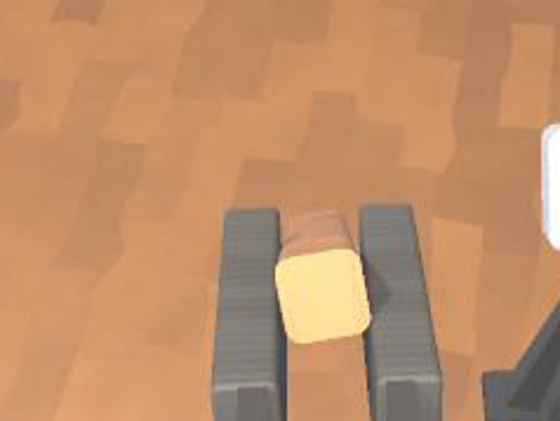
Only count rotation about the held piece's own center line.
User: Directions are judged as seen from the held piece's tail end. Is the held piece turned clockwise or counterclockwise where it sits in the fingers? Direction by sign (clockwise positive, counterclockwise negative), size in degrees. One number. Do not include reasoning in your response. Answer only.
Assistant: -8
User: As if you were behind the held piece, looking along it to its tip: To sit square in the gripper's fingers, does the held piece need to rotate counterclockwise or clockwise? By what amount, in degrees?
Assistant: 8 degrees clockwise
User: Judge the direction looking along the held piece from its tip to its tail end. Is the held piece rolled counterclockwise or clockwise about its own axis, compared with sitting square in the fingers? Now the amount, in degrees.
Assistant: 8 degrees clockwise
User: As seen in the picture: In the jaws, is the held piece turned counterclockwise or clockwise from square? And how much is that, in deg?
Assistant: 8 degrees counterclockwise
